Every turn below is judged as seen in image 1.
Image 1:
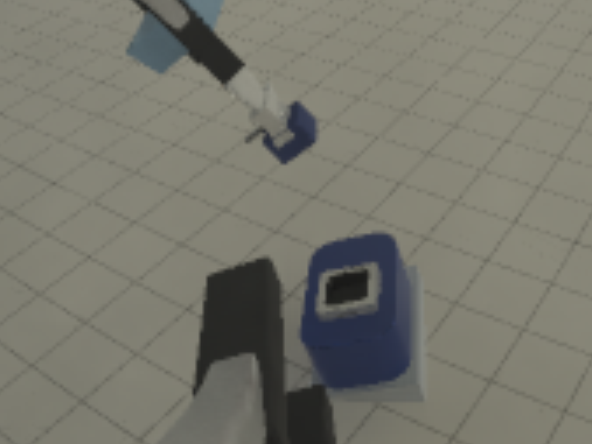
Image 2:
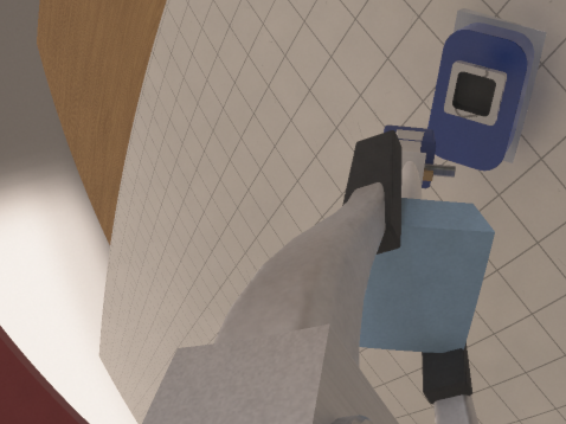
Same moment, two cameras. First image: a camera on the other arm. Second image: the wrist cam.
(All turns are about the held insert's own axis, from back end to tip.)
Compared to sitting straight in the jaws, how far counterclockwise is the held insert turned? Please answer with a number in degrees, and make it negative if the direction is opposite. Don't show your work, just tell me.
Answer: -26
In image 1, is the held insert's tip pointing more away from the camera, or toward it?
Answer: Away
